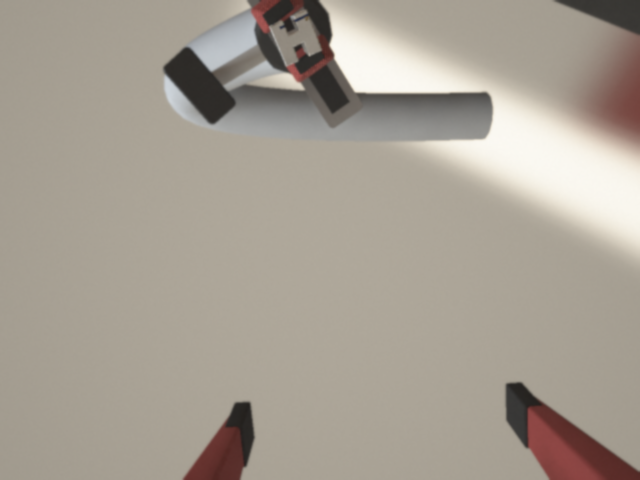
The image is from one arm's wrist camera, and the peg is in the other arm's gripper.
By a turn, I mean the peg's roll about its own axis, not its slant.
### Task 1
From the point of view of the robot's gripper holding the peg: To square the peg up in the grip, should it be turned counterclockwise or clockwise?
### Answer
Clockwise
